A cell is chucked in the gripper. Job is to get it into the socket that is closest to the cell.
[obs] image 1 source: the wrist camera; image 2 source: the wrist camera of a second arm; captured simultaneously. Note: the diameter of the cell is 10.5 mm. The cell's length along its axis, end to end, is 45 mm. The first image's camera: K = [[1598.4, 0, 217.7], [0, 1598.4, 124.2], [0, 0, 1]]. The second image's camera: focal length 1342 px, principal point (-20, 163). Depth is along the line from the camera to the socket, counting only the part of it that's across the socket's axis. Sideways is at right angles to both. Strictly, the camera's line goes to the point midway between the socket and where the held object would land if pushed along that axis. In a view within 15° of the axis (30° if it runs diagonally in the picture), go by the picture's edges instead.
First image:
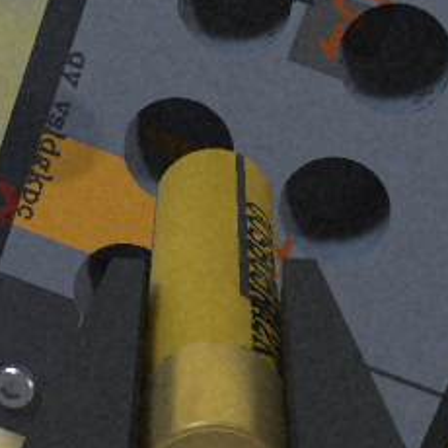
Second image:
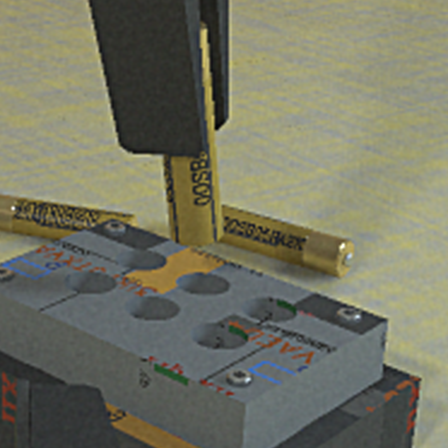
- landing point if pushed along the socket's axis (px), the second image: (193, 293)
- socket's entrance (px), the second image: (202, 283)
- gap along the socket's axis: 13 mm
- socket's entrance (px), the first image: (178, 151)

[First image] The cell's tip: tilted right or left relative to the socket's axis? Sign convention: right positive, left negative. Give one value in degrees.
-9
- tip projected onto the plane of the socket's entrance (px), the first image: (230, 157)
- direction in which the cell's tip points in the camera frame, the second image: [0.15, 0.90, 0.40]

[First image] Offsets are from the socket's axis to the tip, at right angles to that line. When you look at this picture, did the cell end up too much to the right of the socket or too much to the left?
right

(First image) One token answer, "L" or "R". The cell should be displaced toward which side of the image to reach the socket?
L
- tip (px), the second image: (196, 235)
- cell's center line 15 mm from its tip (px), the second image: (190, 167)

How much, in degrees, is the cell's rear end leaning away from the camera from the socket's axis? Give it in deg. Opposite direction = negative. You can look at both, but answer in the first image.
+3

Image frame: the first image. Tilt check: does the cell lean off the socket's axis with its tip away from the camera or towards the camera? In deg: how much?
towards, 3°
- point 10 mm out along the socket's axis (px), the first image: (162, 184)
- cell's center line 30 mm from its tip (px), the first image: (213, 377)
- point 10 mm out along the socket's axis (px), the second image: (205, 239)
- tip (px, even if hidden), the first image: (213, 200)

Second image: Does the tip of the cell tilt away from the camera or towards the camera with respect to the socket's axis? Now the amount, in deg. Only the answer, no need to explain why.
away, 5°

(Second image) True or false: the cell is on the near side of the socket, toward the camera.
True

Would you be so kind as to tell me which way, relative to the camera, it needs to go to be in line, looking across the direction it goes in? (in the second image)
Away from the camera
